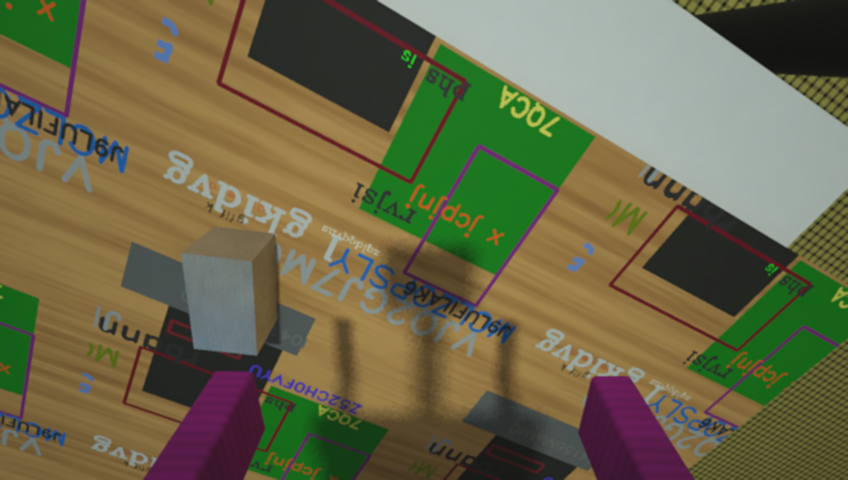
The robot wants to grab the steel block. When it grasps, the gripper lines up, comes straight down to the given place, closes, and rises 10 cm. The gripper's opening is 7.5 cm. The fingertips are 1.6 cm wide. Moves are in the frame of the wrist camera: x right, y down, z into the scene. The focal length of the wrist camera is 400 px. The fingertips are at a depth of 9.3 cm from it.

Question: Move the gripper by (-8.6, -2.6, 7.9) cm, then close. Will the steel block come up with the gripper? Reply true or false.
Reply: true

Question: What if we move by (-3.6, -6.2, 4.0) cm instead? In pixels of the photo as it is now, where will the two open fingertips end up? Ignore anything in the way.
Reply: (201, 167) and (427, 170)

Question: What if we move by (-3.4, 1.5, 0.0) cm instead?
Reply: (113, 466) and (436, 470)

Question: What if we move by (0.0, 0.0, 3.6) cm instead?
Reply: (306, 356) and (538, 358)
